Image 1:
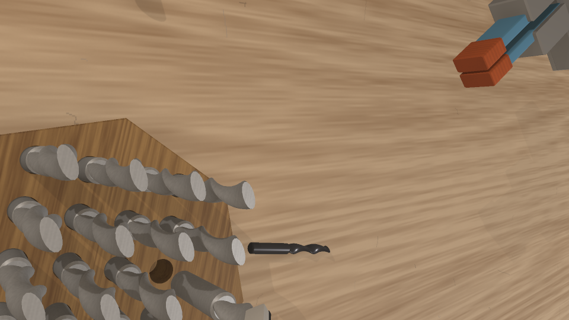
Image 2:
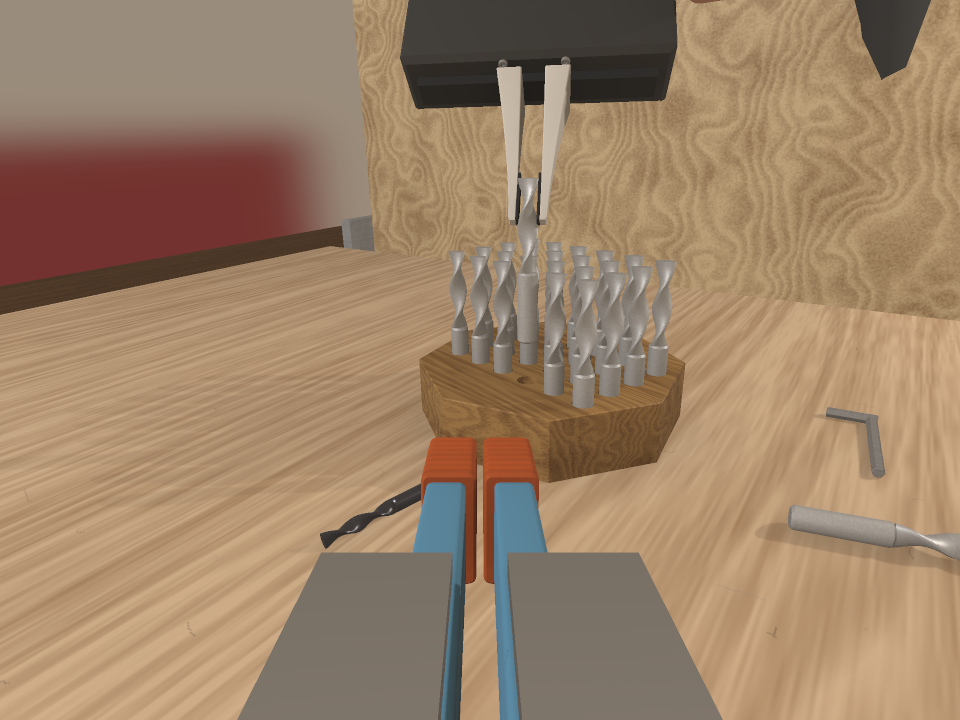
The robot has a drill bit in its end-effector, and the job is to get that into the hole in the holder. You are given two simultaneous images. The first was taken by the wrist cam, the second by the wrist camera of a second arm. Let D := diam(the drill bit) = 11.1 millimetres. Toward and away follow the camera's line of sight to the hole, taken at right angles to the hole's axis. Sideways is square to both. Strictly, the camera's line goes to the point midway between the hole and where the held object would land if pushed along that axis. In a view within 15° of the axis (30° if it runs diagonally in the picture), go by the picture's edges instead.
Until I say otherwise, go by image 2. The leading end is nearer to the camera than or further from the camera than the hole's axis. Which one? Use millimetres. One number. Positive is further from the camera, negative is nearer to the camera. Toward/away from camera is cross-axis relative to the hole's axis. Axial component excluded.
0

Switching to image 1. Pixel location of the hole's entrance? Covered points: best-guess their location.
(161, 271)

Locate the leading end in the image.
(181, 282)

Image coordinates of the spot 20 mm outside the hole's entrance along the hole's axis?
(177, 280)

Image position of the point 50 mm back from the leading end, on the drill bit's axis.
(239, 316)

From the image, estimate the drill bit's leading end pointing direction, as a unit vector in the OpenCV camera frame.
[-0.60, 0.00, 0.80]

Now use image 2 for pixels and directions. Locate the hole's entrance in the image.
(527, 380)

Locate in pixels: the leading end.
(527, 341)

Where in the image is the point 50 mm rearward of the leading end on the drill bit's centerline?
(527, 252)

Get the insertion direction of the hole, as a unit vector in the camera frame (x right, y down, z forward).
[0.03, 0.93, 0.36]

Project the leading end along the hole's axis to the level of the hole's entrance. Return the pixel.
(527, 380)

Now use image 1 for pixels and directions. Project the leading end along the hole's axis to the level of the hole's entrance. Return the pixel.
(161, 271)
